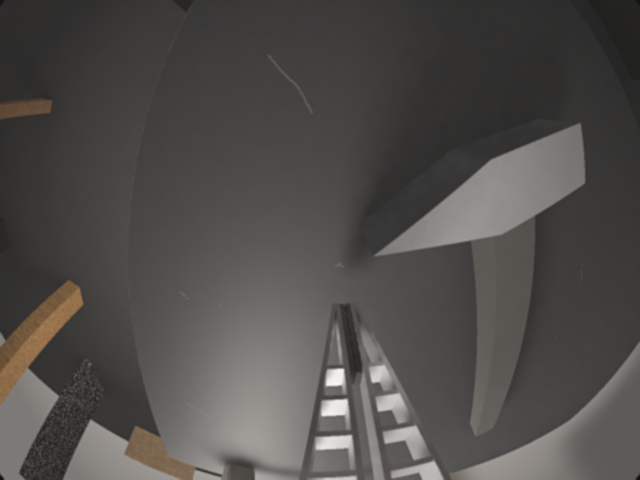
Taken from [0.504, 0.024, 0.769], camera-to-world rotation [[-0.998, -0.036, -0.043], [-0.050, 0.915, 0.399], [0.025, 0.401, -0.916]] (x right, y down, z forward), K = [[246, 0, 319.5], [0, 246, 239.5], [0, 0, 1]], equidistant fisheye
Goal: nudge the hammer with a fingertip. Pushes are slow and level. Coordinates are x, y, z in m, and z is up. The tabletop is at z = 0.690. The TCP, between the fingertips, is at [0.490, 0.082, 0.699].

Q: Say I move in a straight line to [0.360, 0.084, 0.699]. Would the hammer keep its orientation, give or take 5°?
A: No.
